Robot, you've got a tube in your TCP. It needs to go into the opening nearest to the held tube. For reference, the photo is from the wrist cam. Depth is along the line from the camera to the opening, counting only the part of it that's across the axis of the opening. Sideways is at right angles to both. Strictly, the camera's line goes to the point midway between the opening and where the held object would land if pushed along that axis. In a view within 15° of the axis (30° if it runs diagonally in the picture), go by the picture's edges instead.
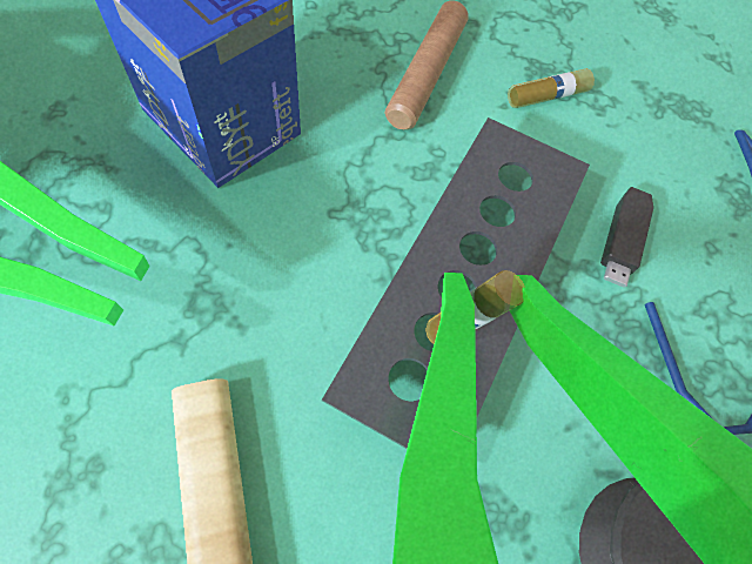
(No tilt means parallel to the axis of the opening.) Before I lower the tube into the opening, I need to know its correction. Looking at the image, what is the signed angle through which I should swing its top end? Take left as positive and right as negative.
16.2°

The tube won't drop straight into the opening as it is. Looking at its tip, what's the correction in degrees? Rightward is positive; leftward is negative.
+16.2°

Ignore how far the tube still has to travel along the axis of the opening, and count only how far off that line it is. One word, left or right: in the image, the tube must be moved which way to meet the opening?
left

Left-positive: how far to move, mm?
1 mm

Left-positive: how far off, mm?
-1 mm
